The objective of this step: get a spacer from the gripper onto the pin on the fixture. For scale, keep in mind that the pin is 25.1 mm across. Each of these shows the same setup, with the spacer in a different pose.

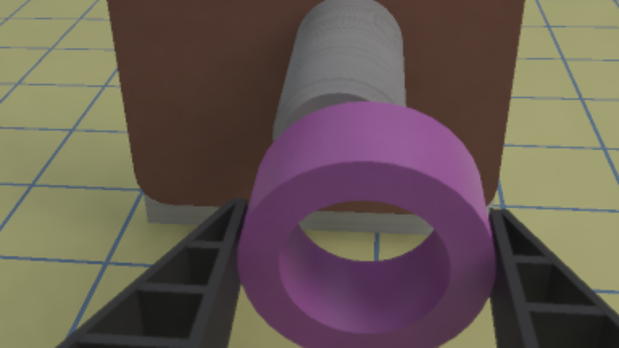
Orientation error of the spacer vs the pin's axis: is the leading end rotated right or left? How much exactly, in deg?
0.0°
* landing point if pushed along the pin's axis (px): [367, 168]

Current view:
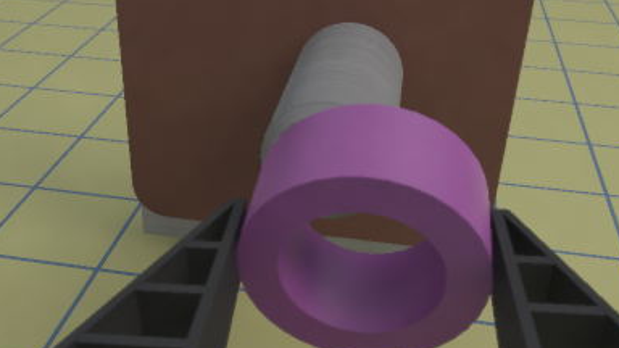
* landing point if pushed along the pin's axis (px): [374, 173]
